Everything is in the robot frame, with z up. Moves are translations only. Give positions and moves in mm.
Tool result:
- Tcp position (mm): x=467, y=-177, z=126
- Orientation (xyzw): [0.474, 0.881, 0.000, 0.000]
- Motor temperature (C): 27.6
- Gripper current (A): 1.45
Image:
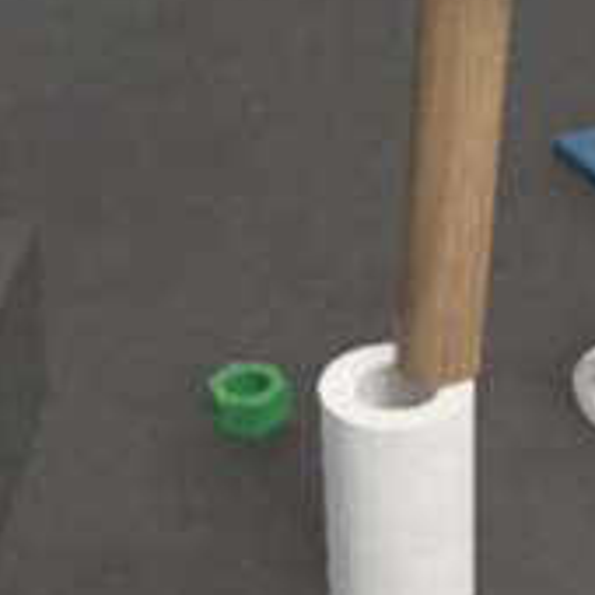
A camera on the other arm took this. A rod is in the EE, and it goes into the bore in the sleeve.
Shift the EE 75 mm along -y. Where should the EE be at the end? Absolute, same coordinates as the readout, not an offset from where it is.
x=467, y=-252, z=126

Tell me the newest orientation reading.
[0.474, 0.881, 0.000, 0.000]
